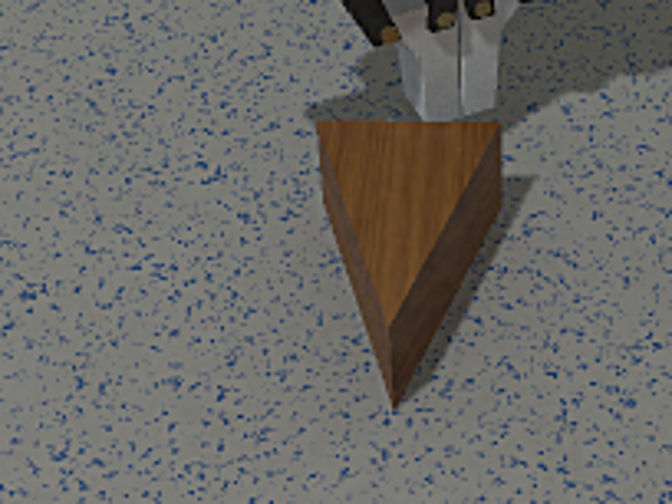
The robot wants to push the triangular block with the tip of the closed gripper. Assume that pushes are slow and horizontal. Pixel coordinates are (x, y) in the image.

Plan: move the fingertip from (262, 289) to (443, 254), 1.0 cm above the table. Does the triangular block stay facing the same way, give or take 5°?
No
